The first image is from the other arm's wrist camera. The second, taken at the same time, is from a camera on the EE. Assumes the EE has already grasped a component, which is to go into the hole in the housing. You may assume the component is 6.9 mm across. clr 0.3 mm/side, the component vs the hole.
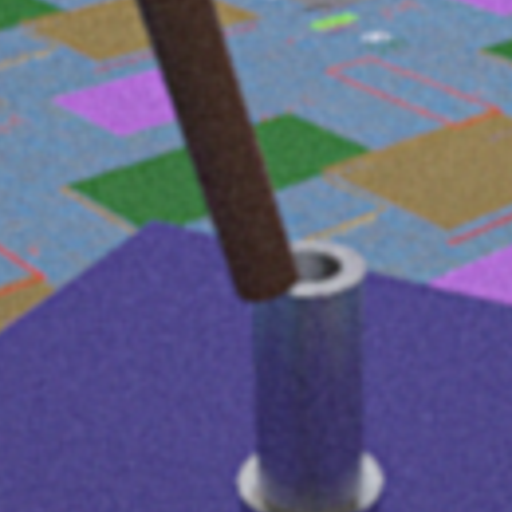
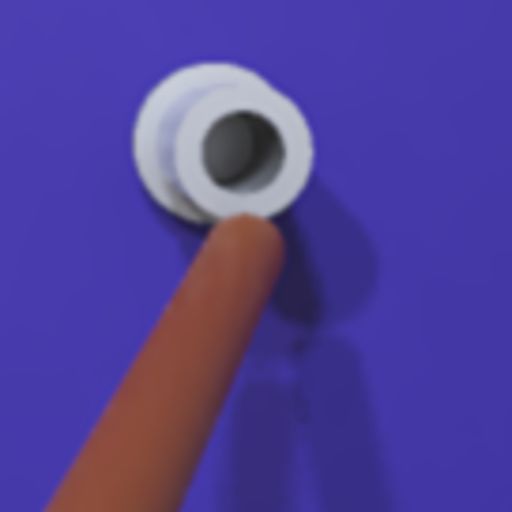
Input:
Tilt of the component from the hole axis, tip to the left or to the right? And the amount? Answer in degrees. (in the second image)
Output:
12° right
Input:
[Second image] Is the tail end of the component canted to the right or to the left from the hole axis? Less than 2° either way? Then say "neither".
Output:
Left
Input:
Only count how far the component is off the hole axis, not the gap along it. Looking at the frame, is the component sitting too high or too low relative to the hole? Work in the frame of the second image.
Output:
Too low
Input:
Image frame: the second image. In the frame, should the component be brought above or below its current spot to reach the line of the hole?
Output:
Above
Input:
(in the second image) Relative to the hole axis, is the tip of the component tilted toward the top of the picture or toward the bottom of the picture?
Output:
Up
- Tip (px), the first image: [268, 284]
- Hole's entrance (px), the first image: [307, 266]
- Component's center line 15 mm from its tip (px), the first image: [225, 154]
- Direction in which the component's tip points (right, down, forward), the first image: [0.25, 0.84, 0.49]
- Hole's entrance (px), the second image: [243, 152]
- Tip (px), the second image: [245, 251]
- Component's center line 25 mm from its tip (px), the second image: [210, 321]
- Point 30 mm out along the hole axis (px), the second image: [285, 165]
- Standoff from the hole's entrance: 2.2 mm
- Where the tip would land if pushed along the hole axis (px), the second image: [242, 249]
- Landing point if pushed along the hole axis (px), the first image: [268, 302]
